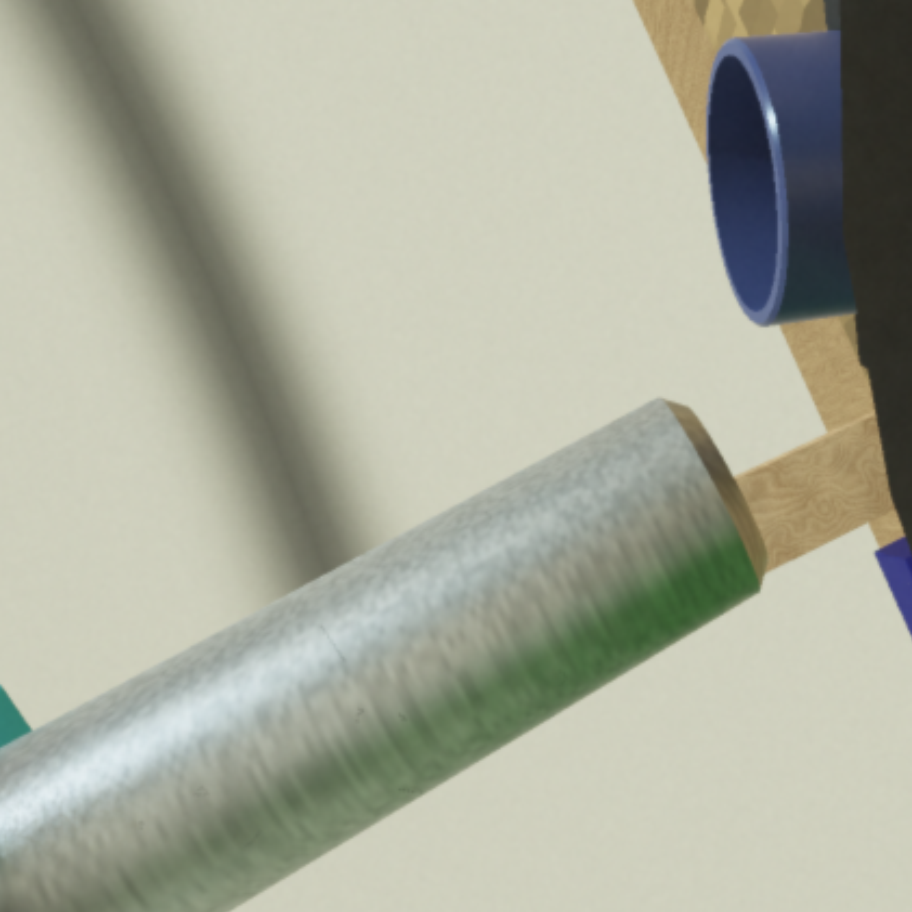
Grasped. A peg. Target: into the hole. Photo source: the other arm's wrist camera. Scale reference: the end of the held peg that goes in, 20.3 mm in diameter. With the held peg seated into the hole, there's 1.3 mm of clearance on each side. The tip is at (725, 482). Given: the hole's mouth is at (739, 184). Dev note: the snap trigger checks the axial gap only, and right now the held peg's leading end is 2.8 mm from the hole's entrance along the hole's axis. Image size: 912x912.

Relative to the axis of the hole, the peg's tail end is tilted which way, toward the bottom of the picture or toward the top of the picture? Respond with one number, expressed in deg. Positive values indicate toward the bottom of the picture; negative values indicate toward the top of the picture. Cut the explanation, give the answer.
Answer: 19
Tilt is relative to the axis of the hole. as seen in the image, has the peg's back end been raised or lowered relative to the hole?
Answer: it's been lowered.
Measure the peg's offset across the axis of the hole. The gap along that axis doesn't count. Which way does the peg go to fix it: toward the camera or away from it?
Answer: Toward the camera, 10.8 mm.
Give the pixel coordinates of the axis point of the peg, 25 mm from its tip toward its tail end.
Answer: (480, 621)
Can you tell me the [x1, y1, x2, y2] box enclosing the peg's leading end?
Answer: [685, 406, 768, 561]
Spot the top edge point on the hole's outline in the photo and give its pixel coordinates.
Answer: (721, 60)
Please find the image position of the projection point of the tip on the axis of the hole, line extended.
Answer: (708, 187)
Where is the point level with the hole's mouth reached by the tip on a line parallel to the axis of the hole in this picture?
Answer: (754, 477)
